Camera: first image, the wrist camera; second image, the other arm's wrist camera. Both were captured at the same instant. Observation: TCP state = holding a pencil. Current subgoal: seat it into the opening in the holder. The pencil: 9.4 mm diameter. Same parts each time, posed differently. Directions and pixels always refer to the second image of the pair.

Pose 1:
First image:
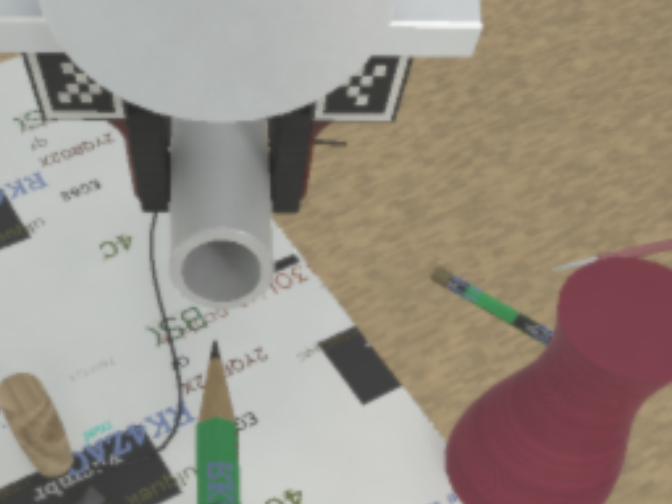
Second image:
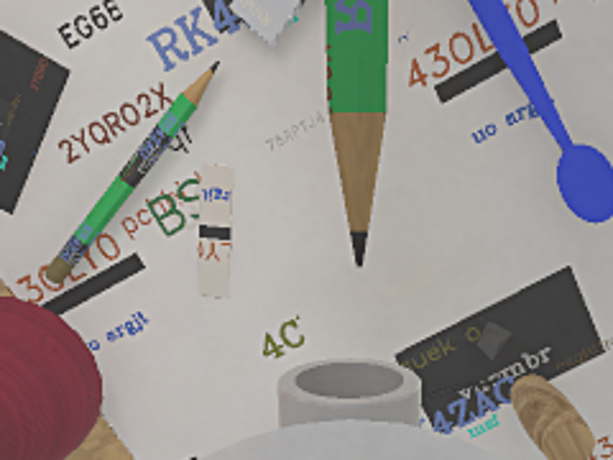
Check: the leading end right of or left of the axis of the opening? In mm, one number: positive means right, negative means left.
1.6

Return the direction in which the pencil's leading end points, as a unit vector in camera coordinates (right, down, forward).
[0.00, 0.94, 0.33]

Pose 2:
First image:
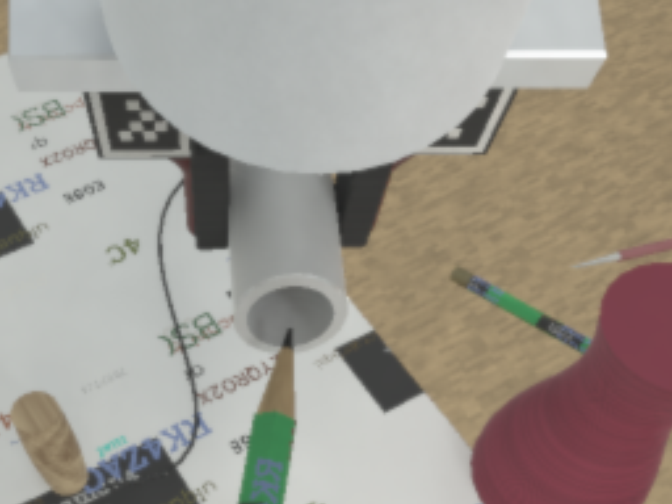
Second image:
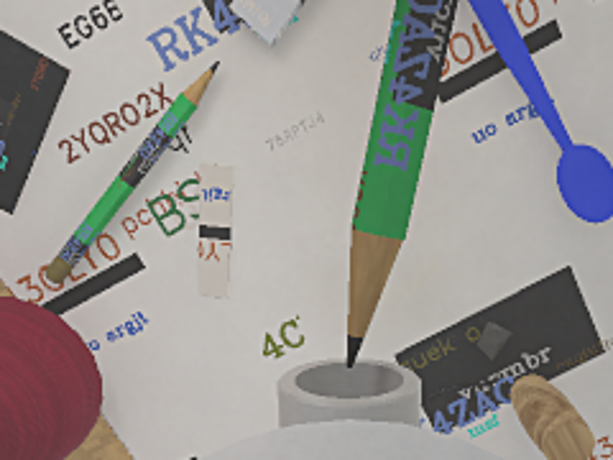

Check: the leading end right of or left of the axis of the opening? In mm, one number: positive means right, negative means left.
0.0

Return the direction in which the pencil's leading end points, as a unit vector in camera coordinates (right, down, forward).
[-0.21, 0.94, 0.26]

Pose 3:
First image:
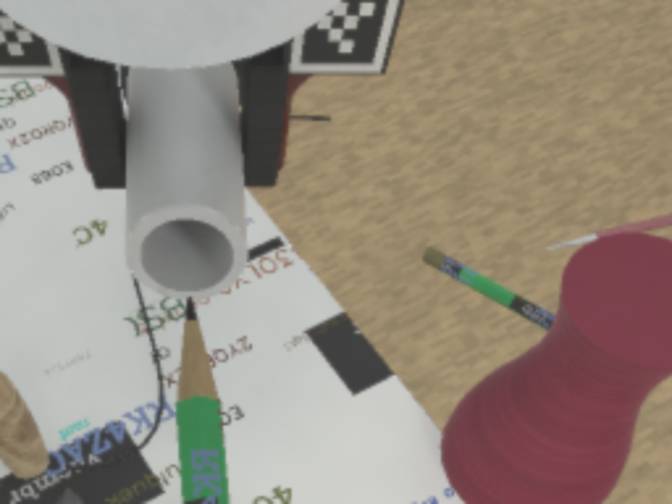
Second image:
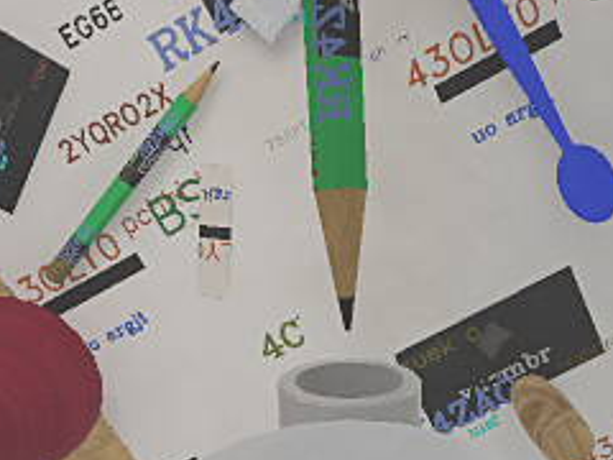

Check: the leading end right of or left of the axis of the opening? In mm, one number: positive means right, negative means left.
-0.2

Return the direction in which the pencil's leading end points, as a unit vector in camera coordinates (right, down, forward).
[0.05, 0.99, 0.16]
